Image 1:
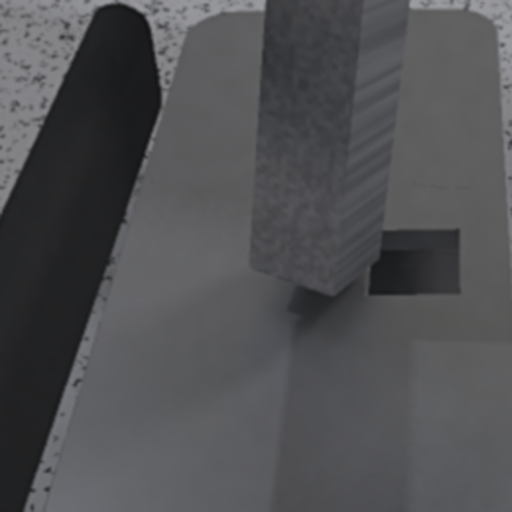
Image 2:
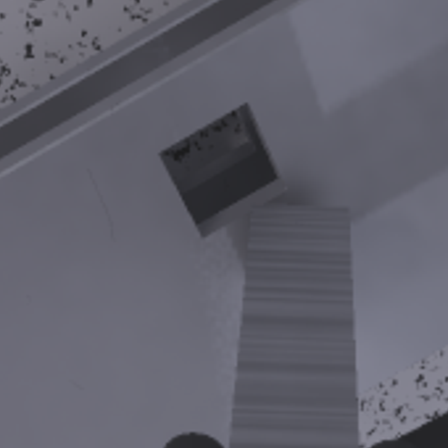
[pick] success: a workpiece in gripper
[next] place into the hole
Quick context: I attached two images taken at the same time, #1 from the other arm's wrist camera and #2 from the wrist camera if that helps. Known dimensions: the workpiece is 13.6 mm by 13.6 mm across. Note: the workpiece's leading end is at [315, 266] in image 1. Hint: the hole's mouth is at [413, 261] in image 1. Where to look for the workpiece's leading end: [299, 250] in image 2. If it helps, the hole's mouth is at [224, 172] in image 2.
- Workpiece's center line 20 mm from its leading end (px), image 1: [327, 137]
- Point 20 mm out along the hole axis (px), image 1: [407, 157]
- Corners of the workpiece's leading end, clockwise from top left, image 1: [254, 270], [300, 238], [372, 262], [331, 296]
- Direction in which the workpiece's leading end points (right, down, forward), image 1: [-0.15, 0.89, 0.43]
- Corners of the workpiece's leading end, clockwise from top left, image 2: [257, 206], [344, 209], [340, 292], [256, 289]
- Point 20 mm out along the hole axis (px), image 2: [267, 232]
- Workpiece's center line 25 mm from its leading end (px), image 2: [297, 330]
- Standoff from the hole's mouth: 3.8 mm
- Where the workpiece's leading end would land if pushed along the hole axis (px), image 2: [291, 239]
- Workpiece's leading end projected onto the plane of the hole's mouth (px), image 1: [317, 284]
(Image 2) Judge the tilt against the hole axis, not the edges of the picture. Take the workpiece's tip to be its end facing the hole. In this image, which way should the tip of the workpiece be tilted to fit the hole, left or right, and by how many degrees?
Left, 19 degrees
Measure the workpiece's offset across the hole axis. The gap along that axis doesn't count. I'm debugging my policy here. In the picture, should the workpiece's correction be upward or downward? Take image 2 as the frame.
Upward
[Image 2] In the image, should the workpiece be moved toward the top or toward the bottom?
Top
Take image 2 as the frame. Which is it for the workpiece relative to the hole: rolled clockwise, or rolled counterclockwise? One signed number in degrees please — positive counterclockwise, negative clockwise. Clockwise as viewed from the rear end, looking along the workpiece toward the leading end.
-25
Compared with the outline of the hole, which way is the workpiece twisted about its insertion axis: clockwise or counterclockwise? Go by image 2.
It's twisted clockwise.
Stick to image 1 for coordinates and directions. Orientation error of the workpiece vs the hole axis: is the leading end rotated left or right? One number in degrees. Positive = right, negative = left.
-11
